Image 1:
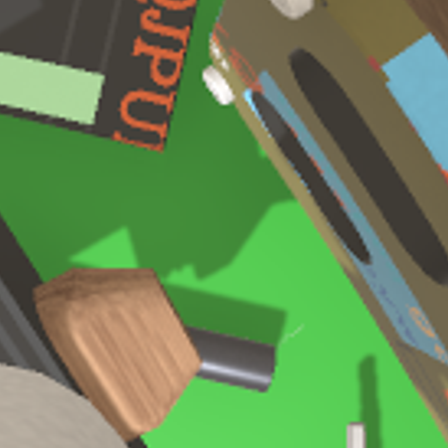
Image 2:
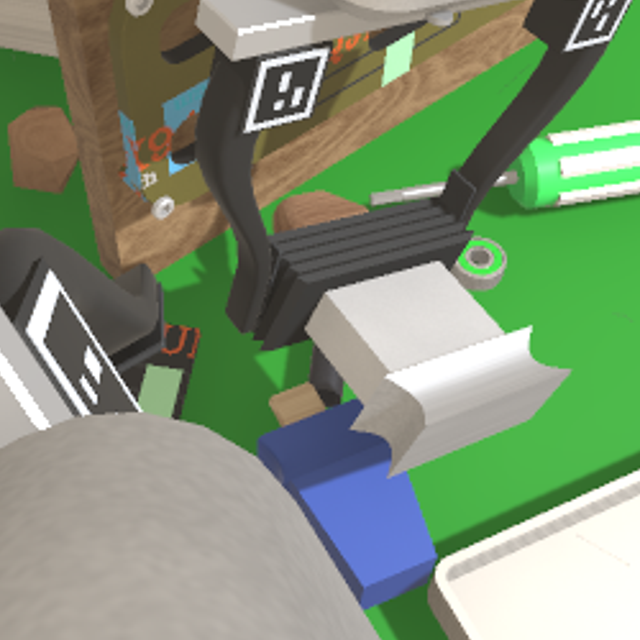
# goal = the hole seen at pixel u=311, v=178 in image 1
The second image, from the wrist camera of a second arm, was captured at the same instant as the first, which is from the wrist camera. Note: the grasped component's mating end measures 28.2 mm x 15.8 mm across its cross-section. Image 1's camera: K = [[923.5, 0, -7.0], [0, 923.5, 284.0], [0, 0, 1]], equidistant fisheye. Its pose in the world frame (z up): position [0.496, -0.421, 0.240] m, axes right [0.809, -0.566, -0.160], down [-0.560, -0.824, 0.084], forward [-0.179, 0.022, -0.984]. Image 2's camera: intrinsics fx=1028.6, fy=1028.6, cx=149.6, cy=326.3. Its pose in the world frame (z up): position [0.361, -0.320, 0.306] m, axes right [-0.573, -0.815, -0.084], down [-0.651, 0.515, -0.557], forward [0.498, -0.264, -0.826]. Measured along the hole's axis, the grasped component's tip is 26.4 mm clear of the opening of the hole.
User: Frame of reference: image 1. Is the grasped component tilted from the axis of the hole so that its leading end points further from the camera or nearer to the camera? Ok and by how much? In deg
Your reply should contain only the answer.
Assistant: nearer, 1°
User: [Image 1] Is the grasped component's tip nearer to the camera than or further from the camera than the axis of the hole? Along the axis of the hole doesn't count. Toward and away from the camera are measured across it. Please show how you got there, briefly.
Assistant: Image 1: leading end at (177,316), hole at (311,178)
Image 2: leading end at (299,206), hole at (214,125)
Let g be the gap along the axis, d the offset away from image 1's camera, and s the offset downward in image 1
s ≈ 5.4 mm
In image 1 it looks 28.4 mm out along the axis: 0.99 g + 0.17 d = 28.4
In image 2 it looks 0.7 mm across the axis (down is positive): 0.41 d - 0.91 s = 0.7
Solving: g = 26.3 mm, d = 13.7 mm
Answer: further
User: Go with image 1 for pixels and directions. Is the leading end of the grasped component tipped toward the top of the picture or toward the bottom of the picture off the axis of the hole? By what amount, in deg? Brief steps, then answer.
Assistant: Leading end at (177,316)
20 mm back along its center line: (63,375)
If it were straight, that would be at (69,388)
The difference has a component of 13.7 px toward the top of the picture
At about 6.45 px/mm, that's 13.7 / 6.45 = 2.1 mm
Its back end leans asin(2.1 / 20) = 6° that way, so its leading end points toward the bottom of the picture
Answer: down, 6°
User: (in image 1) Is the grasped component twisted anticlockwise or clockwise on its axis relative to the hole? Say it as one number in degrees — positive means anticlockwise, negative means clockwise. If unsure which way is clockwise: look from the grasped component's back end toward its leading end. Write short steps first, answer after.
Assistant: Across its leading end, its midline runs from (153,272) to (200,357)
Matched to the hole, that would run from (151,267) to (203,364)
So it's rolled about 21° clockwise
Answer: -21
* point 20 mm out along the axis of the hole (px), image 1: (192,260)
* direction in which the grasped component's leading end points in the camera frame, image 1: [0.86, -0.47, -0.22]
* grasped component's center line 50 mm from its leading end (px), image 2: (418,348)
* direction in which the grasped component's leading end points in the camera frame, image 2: [-0.49, -0.72, 0.49]
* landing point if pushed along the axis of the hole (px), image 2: (236,148)
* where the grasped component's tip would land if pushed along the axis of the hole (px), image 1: (320,218)
